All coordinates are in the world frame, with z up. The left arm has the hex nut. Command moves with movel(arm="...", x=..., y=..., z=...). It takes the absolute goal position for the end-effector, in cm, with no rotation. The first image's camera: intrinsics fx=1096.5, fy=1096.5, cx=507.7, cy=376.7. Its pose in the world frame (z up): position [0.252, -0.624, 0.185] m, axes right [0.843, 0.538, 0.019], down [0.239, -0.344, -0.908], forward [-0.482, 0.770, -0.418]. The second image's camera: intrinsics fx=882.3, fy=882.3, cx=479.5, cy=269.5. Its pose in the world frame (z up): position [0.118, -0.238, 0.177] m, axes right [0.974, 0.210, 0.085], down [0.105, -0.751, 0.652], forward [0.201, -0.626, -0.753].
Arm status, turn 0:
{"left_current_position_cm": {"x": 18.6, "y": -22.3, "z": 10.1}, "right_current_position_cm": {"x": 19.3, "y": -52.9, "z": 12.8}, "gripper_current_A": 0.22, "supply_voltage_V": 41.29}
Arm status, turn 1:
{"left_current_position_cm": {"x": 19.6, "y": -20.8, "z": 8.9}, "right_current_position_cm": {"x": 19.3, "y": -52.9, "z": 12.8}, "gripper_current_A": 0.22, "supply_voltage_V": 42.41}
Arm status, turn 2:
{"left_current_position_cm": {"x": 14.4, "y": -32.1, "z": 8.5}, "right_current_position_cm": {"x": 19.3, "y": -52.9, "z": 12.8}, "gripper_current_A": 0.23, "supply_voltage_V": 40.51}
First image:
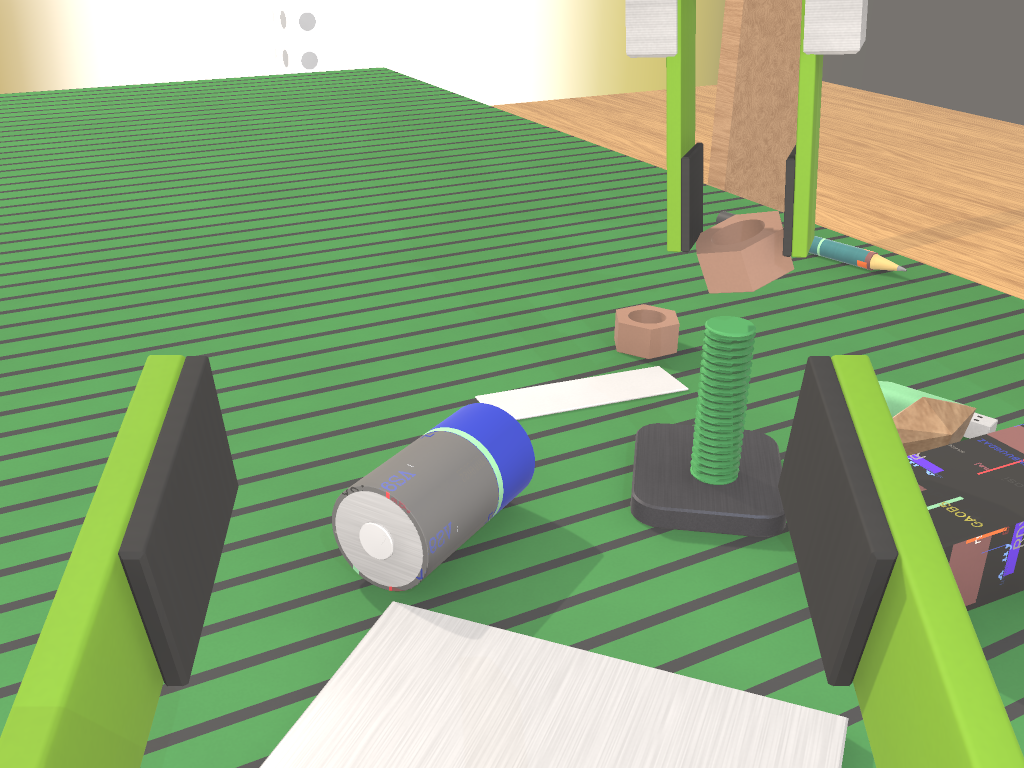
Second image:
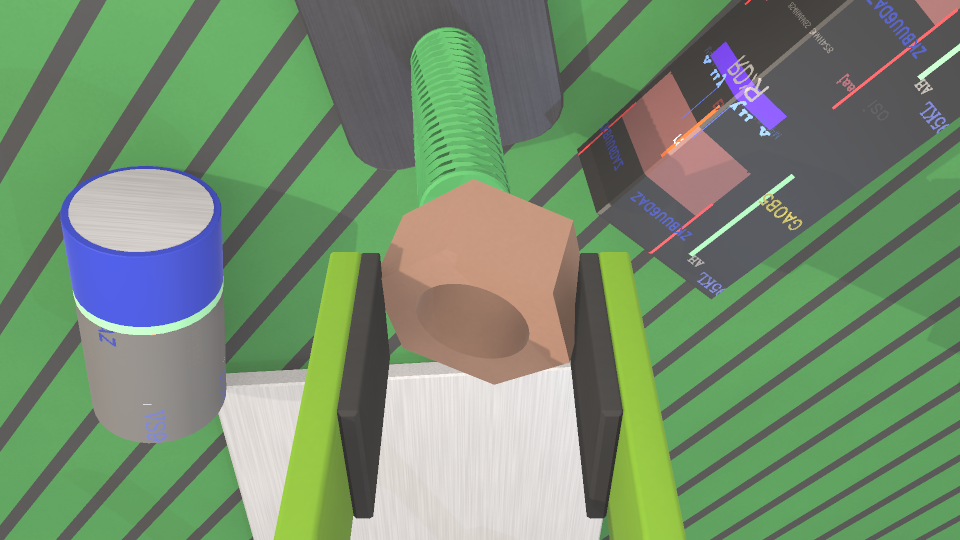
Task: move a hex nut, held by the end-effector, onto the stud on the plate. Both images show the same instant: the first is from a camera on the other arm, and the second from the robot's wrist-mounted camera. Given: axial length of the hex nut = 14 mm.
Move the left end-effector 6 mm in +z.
movel(arm="left", x=14.4, y=-32.1, z=9.1)

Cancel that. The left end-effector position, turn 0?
{"x": 18.6, "y": -22.3, "z": 10.1}
